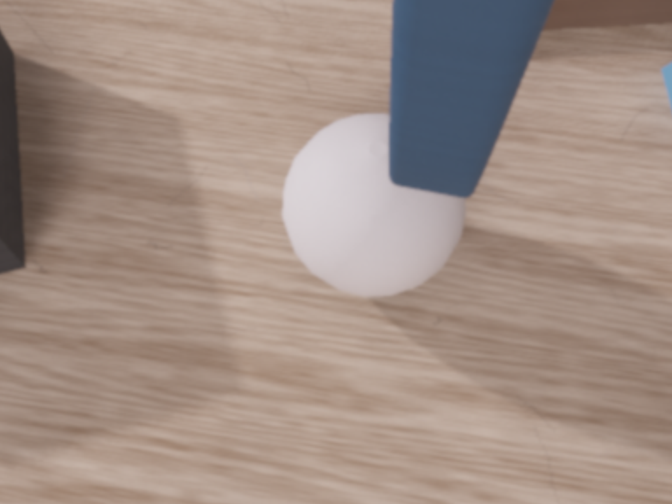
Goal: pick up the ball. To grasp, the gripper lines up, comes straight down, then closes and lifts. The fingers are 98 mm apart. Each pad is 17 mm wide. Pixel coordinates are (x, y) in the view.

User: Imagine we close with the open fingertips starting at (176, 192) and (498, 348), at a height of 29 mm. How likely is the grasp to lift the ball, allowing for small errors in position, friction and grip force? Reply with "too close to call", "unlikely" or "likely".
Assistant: too close to call
